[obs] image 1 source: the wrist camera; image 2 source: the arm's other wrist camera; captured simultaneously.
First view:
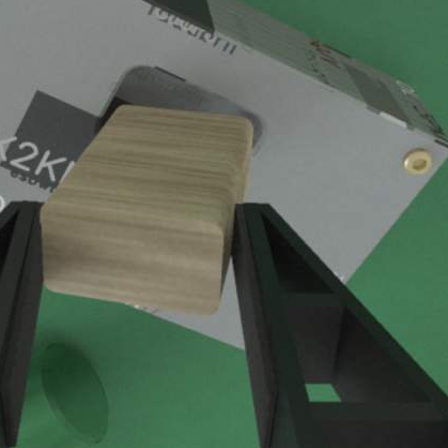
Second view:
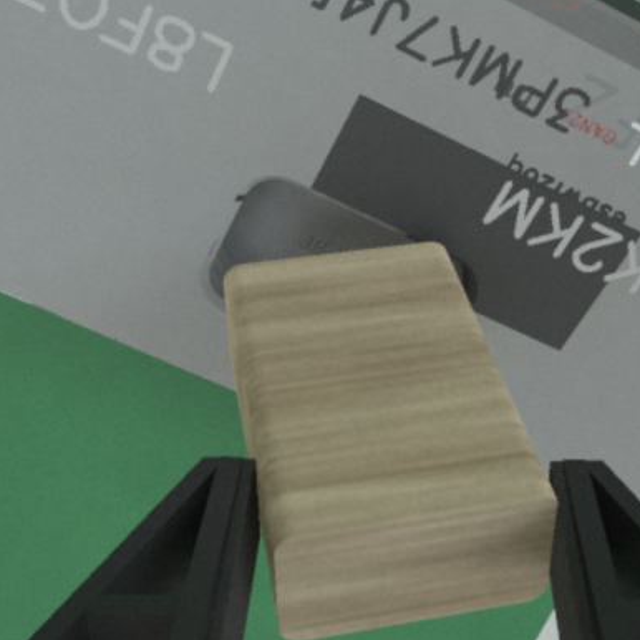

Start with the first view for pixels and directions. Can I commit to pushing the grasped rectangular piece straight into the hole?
Not yet. Tilt the grasped rectangular piece's back end 13.2 degrees to the right and 9.3 degrees further from the camera, pivoting on its tip. Roll it 26.9 degrees clockwise, as seen from its back end. Then slide it straight in.
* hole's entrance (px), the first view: x=181, y=131
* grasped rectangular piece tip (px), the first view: x=181, y=147
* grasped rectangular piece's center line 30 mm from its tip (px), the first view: x=144, y=225
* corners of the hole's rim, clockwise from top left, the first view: x=134, y=60, x=271, y=124, x=223, y=195, x=91, y=138
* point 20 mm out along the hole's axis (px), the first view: x=188, y=190
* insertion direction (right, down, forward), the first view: [-0.01, -0.46, 0.89]
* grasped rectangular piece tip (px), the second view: x=337, y=304
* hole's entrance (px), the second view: x=338, y=284
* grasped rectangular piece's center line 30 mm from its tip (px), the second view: x=395, y=493
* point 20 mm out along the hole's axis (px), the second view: x=325, y=380
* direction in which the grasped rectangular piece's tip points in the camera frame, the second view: [-0.22, -0.60, 0.77]
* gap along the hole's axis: 5.3 mm
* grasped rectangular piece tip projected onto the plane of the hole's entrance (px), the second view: x=340, y=281
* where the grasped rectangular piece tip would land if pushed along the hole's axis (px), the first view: x=179, y=133
